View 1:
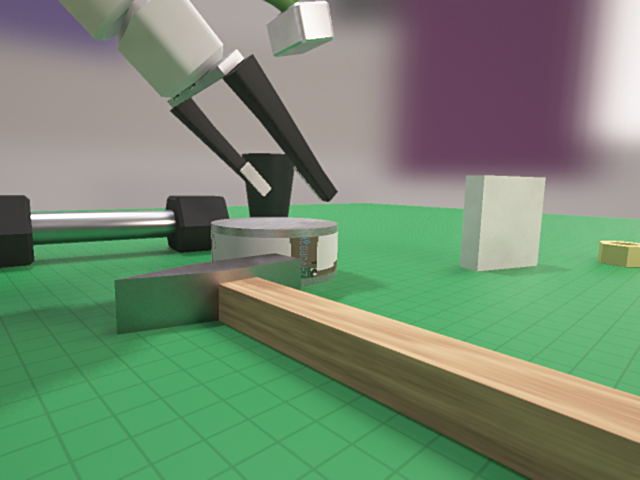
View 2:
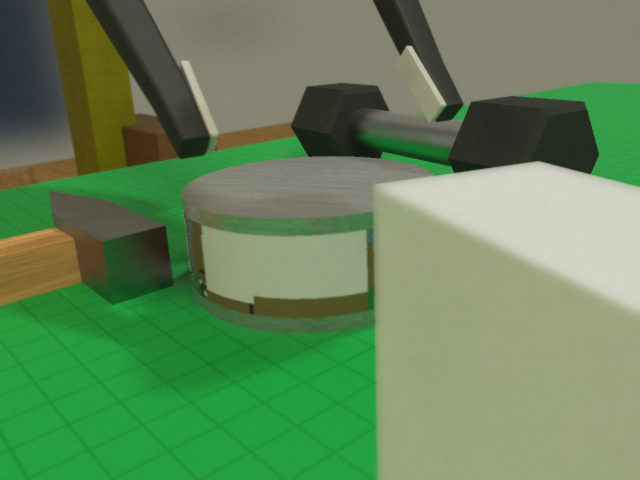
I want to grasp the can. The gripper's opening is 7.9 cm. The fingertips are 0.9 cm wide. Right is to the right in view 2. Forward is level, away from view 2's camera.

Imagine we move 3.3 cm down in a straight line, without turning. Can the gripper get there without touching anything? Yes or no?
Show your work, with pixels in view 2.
Path of the gripper's tip: (336, 128) to (340, 228)
Height above the table: 5.4 cm to 2.1 cm
After 1.6 cm, a finger hits the can at (206, 211).
Answer: No
